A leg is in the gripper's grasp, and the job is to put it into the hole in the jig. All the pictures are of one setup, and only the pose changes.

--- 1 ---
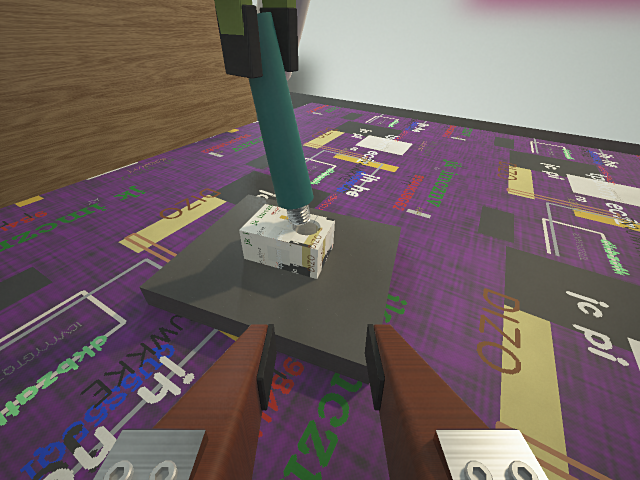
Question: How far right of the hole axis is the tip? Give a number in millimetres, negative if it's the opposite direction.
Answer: -4
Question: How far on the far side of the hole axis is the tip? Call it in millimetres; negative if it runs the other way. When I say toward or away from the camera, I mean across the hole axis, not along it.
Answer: 5
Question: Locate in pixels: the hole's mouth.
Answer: [306, 226]

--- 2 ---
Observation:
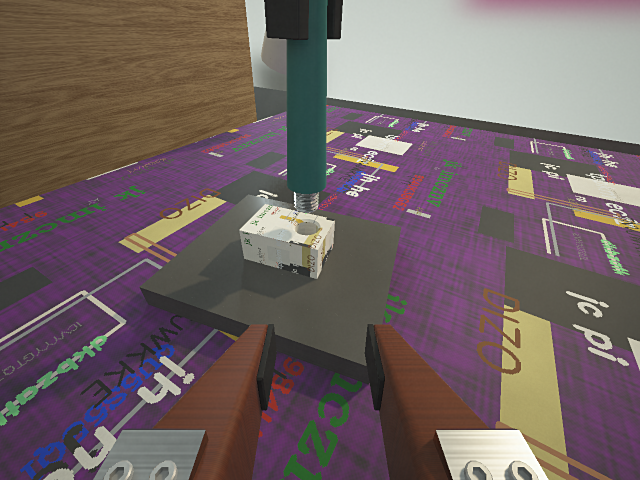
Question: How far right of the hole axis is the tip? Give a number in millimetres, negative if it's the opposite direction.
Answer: 0
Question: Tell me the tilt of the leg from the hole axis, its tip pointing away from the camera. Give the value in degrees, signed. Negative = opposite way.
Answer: 0
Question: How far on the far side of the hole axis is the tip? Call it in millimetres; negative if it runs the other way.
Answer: 0
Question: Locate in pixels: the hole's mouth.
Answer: [306, 226]

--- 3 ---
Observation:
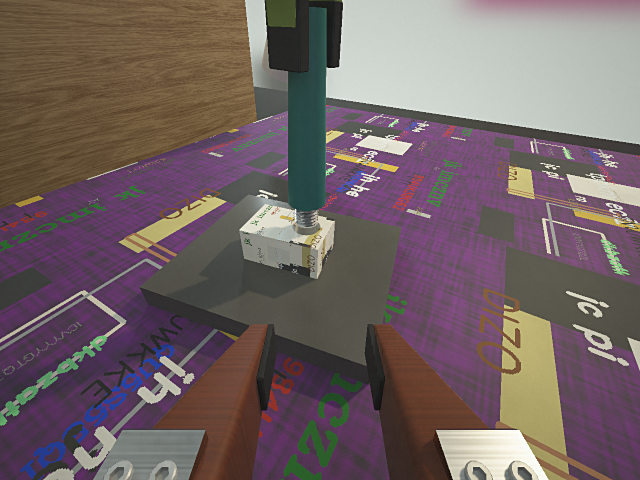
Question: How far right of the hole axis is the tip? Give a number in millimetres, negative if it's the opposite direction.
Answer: 0
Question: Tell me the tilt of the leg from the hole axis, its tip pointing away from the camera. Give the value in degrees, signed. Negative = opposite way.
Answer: 0
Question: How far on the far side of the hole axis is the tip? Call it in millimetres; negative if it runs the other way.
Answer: 0
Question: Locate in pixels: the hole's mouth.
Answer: [306, 226]

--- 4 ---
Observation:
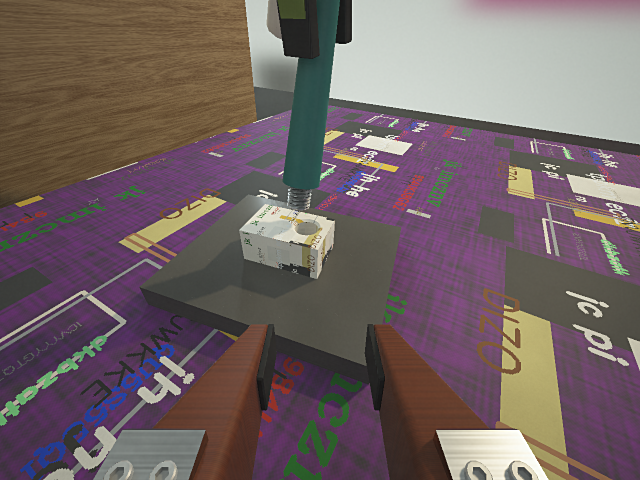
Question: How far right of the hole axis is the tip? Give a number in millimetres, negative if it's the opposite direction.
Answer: -6
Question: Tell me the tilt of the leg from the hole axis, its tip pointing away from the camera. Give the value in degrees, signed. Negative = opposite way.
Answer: -9
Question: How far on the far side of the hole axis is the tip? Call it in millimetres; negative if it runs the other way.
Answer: 8
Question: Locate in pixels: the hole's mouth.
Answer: [306, 226]

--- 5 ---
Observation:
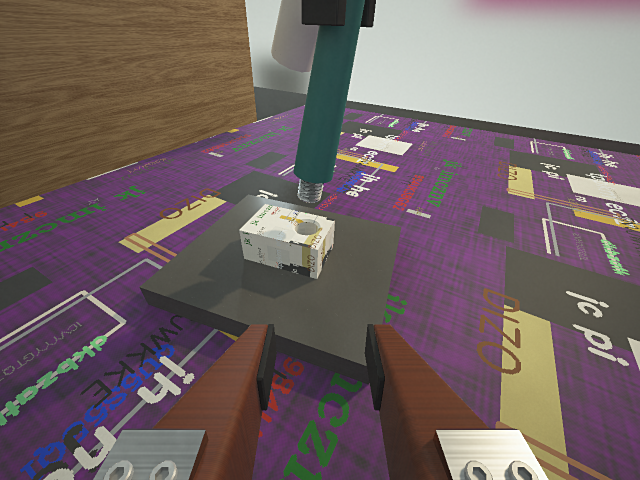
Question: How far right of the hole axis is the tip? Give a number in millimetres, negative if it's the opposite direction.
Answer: 2
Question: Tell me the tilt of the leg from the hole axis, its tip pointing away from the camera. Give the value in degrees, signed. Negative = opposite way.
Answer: 0
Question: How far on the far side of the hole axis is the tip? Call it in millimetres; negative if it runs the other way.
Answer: 2
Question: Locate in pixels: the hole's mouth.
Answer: [306, 226]

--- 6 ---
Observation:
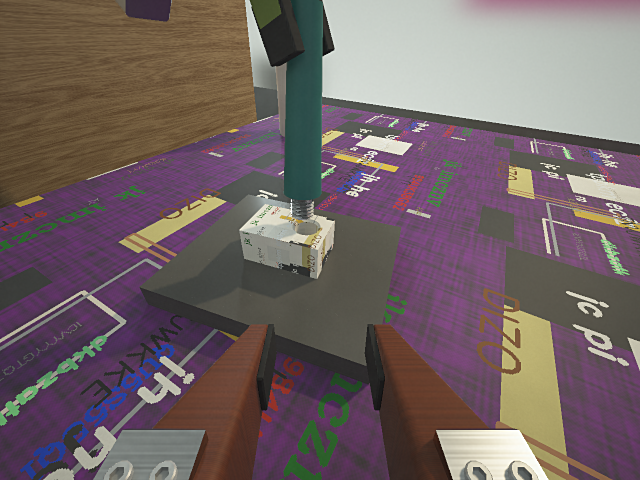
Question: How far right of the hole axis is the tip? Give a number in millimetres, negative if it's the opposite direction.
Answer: -3
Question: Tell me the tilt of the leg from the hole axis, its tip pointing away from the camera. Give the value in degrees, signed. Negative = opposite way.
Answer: -7
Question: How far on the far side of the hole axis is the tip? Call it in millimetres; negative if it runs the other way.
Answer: 3
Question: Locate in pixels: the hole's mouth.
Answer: [306, 226]

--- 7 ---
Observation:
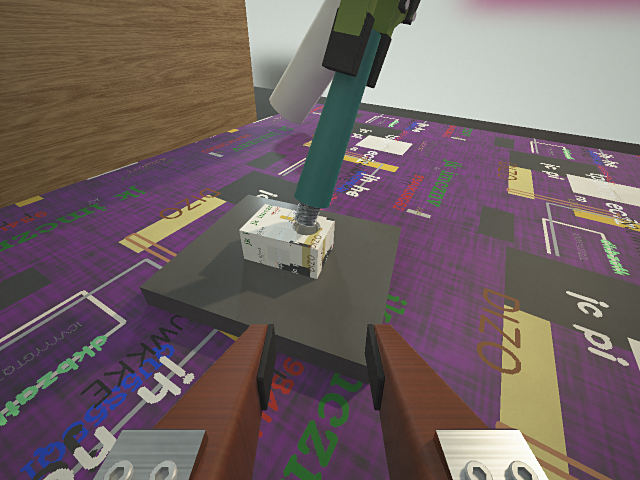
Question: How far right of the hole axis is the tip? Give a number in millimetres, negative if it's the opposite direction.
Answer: -1
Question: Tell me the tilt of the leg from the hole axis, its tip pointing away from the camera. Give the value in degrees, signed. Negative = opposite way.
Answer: -11
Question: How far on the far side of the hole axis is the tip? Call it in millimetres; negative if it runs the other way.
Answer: 1
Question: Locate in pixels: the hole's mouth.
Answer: [306, 226]

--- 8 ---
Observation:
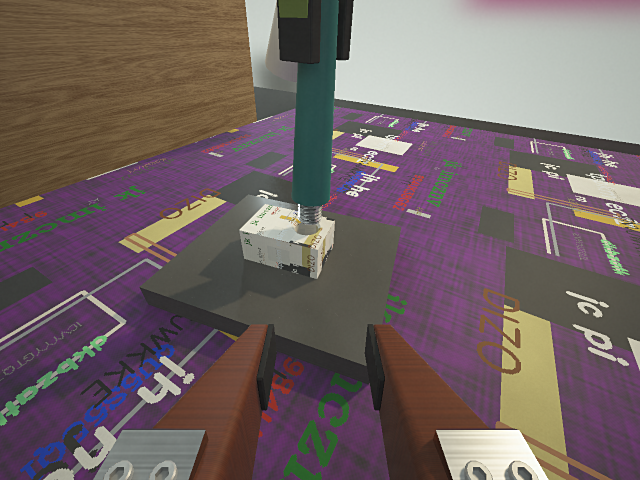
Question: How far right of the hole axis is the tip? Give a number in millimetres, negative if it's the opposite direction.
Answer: 2
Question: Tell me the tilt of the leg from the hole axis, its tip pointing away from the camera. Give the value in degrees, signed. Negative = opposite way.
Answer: -2
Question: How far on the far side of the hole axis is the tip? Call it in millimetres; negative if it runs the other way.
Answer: -1
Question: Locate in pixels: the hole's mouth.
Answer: [306, 226]
